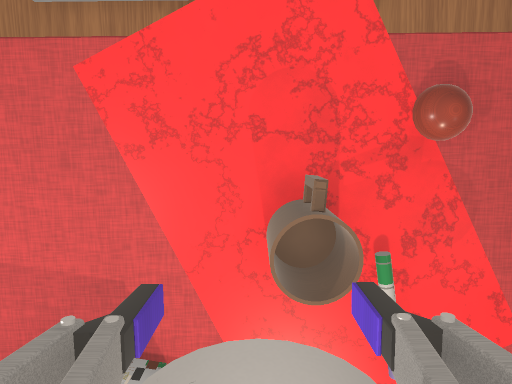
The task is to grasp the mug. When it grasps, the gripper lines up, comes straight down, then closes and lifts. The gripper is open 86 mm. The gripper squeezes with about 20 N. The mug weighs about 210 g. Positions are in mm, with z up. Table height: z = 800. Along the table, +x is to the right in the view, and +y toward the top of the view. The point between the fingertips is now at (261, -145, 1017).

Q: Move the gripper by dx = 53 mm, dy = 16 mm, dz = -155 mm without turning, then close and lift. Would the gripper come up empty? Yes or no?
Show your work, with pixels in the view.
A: Open fingertips: (268, 209) and (364, 208)
Their height above the table: 62 mm
Way in: clear.
The fingers overlap it by 27 mm from their tips.
Width at the pads: 23 mm
Once gripped, the pads press on it head-on.
Weight: about 210 g
Center of mass: (308, 238), 30 mm horizontally from the middle of where it's gripped
The pads can hold that.
Answer: No
